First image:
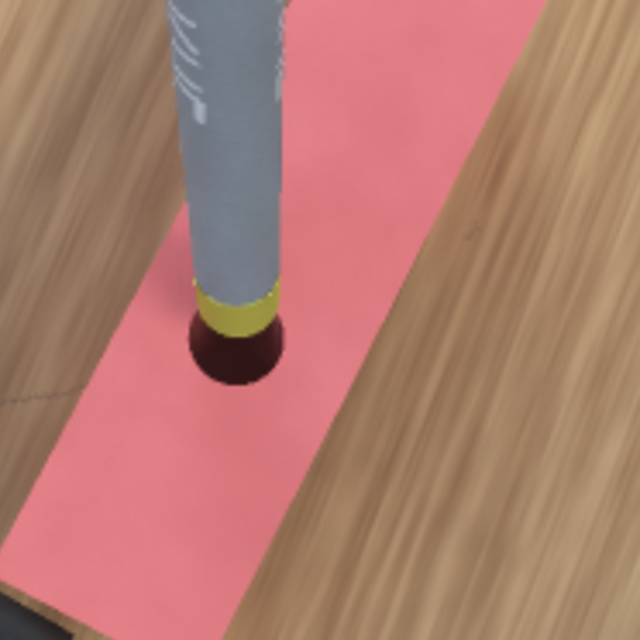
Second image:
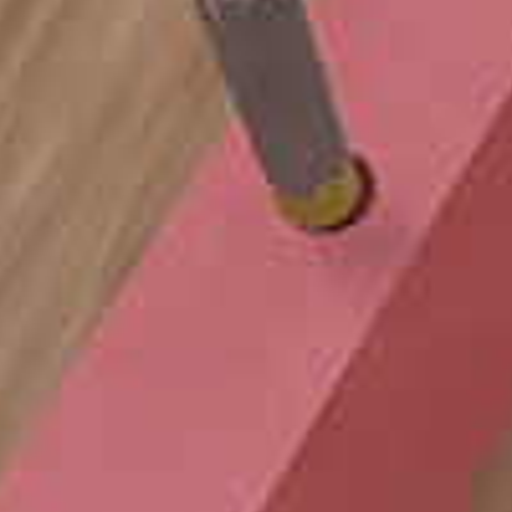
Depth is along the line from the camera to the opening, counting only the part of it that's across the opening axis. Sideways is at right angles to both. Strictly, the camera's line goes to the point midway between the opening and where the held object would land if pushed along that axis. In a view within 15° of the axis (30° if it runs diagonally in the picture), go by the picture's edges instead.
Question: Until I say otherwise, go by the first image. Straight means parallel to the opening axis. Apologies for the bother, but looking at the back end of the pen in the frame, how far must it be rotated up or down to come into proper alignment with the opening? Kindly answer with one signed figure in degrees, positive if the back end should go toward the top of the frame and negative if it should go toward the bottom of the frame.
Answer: -10°
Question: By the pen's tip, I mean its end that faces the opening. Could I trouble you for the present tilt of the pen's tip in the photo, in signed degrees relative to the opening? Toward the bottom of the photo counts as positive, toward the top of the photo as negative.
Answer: +10°
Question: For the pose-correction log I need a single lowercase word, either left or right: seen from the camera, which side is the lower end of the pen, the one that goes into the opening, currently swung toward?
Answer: right
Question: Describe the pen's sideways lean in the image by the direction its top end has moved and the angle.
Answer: Left, 2°
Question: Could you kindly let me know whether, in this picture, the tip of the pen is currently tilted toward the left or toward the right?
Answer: The tip is tilted toward the right.
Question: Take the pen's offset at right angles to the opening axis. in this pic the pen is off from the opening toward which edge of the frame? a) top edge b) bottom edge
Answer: a
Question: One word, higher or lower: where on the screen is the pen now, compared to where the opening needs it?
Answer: higher
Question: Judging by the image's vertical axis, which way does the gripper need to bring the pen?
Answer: Down
